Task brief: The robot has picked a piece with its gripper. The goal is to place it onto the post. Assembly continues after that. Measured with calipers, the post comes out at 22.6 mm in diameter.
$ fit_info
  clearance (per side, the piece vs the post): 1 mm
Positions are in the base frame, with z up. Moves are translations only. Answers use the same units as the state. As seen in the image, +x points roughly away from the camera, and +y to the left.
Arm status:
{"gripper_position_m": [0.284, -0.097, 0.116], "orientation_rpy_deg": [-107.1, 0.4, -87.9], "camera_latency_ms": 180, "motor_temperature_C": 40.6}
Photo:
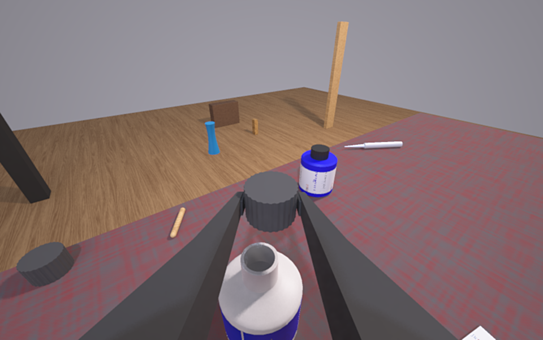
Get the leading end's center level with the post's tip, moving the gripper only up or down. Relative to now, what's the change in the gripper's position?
[0.000, 0.000, -0.022]
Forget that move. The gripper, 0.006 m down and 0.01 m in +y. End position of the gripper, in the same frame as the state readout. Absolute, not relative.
[0.284, -0.087, 0.110]
